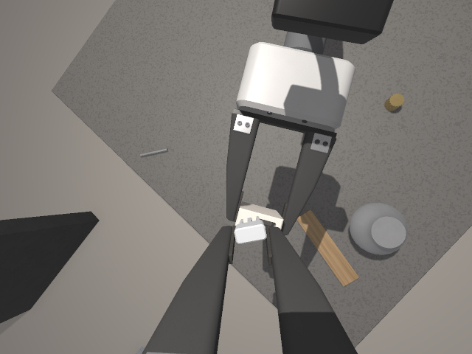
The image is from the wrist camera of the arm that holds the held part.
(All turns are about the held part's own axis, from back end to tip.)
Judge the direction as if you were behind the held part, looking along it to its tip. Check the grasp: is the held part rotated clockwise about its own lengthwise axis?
no

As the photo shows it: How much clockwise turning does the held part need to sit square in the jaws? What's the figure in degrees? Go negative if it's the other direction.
12

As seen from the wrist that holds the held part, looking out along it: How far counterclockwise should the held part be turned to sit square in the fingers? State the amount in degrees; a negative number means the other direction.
-12
